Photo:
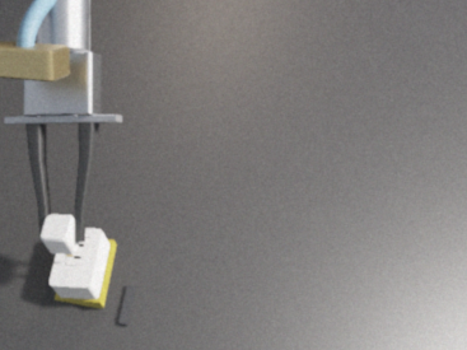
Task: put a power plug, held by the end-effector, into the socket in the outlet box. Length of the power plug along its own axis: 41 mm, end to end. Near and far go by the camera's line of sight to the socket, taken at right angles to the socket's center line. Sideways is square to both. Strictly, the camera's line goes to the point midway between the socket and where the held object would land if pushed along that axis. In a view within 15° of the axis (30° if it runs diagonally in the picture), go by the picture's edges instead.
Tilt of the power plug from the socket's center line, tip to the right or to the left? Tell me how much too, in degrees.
0°

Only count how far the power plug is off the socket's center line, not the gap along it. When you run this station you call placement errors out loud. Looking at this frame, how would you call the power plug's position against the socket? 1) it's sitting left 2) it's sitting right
1

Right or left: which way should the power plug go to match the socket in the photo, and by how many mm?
Right, 4.8 mm
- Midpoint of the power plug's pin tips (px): (71, 250)
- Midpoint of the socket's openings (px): (78, 251)
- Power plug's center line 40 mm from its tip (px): (56, 227)
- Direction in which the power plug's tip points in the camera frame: [0.28, 0.49, 0.83]
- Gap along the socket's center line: 0.59 cm
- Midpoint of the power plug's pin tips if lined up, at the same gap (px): (76, 248)
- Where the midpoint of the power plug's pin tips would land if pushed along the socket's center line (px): (73, 253)
